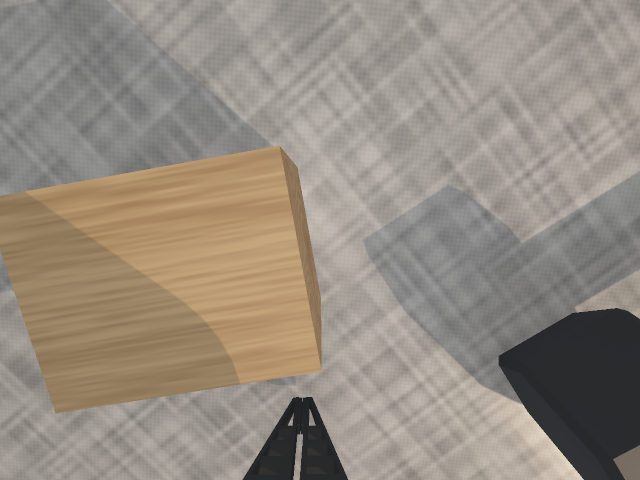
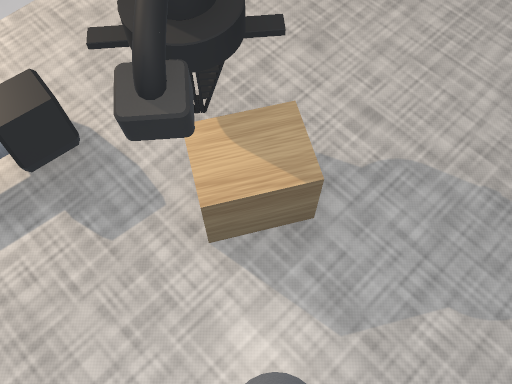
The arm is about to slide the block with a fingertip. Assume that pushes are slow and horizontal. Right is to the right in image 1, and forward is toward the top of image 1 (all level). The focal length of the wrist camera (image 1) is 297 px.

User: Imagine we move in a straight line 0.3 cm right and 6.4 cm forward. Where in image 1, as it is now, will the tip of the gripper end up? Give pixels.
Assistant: (308, 275)

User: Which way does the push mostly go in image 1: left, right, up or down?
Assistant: up

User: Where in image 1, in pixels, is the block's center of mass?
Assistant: (202, 263)

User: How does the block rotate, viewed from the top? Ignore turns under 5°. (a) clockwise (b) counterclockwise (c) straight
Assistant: b
